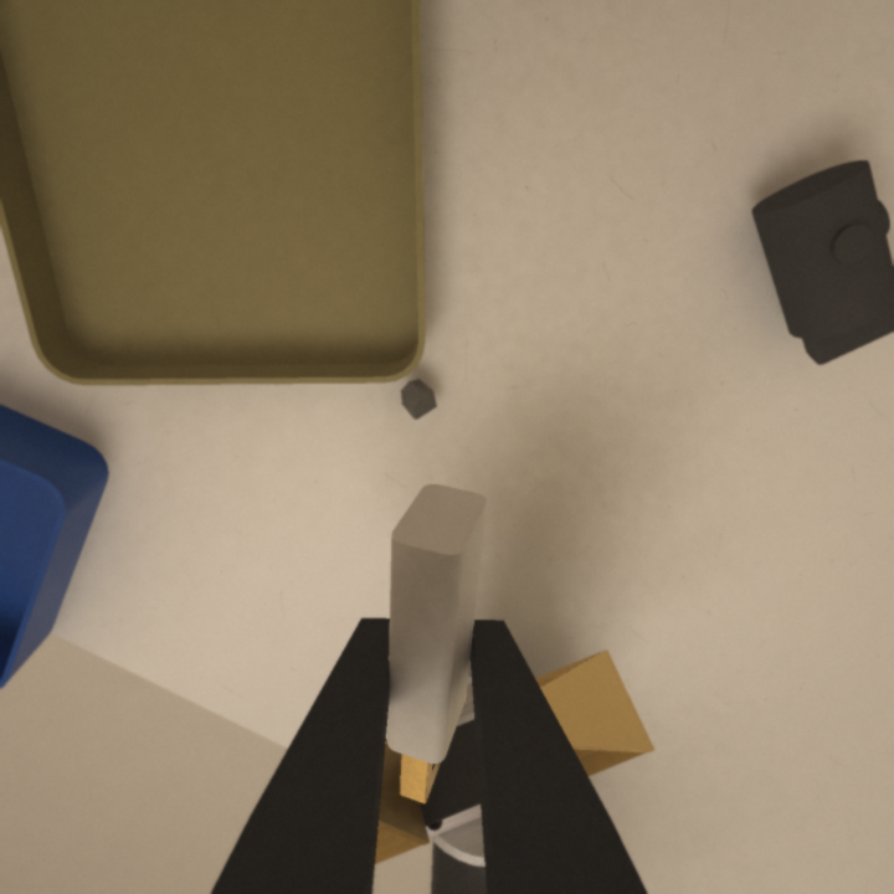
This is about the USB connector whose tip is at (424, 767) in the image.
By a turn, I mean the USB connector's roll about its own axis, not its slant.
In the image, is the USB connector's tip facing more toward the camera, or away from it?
Away
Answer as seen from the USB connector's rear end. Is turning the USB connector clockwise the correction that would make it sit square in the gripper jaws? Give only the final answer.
No
